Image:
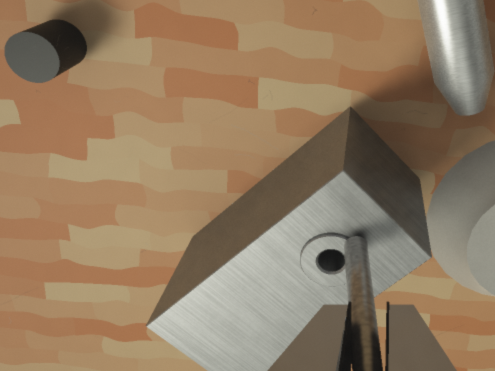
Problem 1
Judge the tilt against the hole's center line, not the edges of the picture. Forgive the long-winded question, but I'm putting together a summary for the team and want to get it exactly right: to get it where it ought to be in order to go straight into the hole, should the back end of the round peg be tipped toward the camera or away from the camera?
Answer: Toward
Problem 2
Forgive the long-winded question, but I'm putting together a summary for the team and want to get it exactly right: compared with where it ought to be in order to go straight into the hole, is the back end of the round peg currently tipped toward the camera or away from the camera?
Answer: Away
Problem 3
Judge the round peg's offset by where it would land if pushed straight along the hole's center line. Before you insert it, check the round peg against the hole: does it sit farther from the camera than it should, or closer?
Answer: Closer
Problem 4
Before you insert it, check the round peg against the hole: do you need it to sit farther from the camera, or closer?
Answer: Farther
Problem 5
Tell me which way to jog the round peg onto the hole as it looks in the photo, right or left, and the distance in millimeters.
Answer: Left, 7.0 millimeters
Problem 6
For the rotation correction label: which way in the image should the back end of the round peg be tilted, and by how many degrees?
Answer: Left, 6°
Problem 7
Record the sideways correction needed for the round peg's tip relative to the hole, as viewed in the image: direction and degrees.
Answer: Right, 6°
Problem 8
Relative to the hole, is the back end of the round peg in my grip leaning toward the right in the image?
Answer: Yes
